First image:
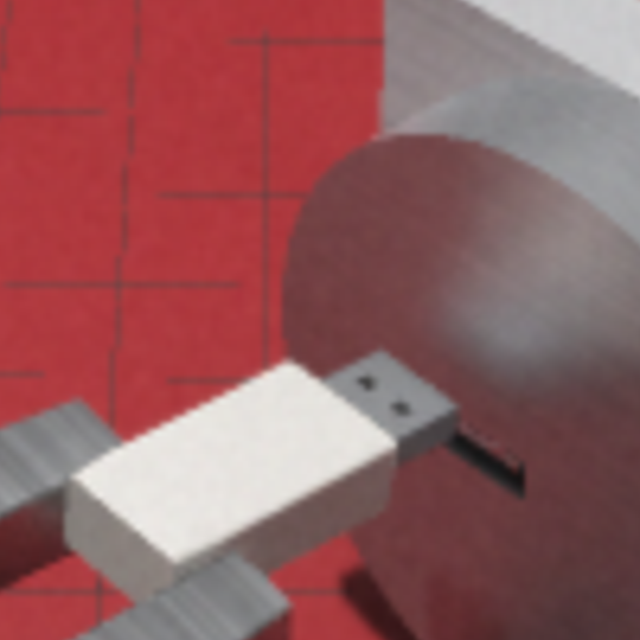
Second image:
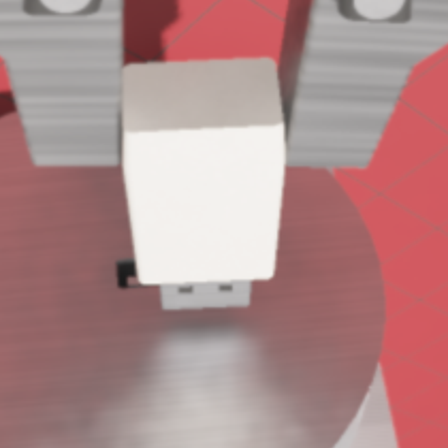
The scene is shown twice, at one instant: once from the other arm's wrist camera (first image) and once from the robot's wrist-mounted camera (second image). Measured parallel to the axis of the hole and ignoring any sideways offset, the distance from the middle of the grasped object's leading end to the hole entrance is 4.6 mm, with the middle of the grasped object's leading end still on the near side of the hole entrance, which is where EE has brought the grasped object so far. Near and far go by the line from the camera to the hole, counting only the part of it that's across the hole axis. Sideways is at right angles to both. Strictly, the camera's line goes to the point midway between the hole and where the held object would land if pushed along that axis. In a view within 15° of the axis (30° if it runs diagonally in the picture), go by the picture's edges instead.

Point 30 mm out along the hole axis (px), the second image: [151, 131]
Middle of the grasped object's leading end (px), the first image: [417, 392]
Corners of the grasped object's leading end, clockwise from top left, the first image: [381, 347], [460, 405], [454, 437], [376, 379]
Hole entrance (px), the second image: [160, 270]
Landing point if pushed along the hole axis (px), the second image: [205, 311]
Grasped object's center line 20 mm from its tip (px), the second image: [203, 216]
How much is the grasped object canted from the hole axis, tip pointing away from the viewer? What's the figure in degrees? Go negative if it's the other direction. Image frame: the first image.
+5
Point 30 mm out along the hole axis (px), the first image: [280, 579]
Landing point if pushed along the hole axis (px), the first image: [447, 374]
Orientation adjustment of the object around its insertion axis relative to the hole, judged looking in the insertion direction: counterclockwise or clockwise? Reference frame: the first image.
counterclockwise
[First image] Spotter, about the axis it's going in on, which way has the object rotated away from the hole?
Clockwise
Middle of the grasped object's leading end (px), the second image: [205, 293]
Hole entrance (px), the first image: [481, 454]
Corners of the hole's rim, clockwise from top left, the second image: [115, 259], [201, 251], [205, 280], [117, 289]
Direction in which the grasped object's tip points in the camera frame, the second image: [0.09, 0.44, 0.89]
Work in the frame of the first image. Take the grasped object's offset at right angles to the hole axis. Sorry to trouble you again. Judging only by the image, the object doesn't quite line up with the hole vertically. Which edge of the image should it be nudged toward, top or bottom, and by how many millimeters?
Bottom, 9 mm
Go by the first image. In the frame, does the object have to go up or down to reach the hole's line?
It has to go down in the frame.
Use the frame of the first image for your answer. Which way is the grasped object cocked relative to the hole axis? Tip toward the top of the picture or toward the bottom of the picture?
Down
